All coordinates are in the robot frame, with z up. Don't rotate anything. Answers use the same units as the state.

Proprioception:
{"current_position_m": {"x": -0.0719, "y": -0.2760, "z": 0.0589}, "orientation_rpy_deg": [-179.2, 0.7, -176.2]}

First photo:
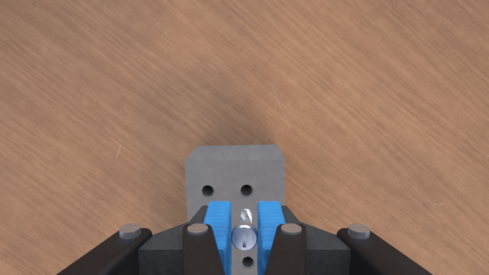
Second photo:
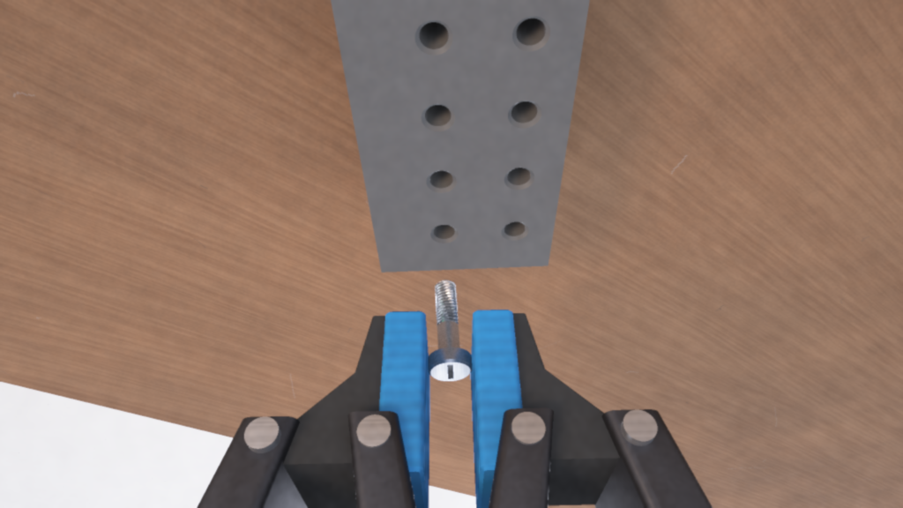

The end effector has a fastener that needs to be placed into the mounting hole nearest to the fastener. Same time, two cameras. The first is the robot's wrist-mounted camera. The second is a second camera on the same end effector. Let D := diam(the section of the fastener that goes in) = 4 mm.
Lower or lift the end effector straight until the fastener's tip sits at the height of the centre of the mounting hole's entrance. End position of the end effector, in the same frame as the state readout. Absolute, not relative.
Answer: {"x": -0.0719, "y": -0.2760, "z": 0.0432}
